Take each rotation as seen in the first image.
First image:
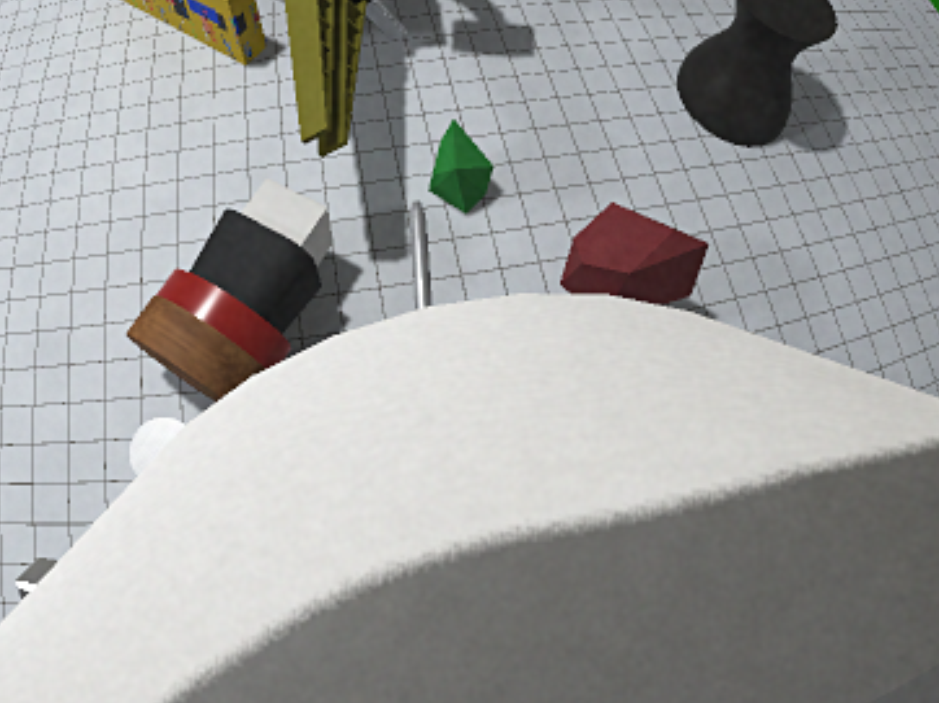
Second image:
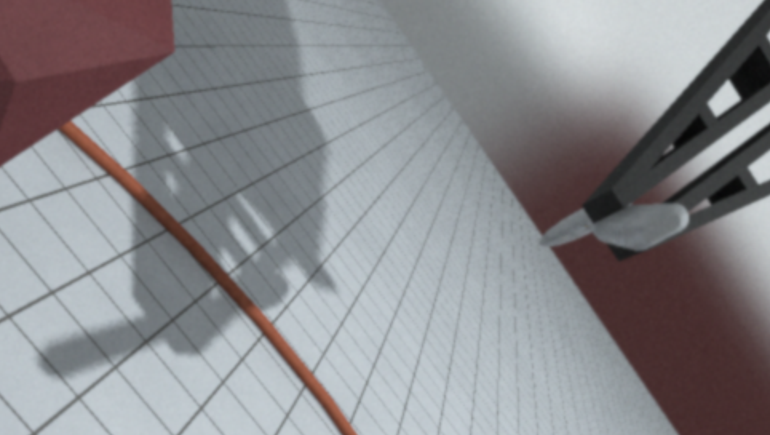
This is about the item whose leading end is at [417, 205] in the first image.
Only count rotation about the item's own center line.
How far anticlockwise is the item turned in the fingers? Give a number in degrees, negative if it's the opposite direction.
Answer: 7
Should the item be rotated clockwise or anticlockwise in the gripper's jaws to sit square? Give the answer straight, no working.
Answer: Clockwise
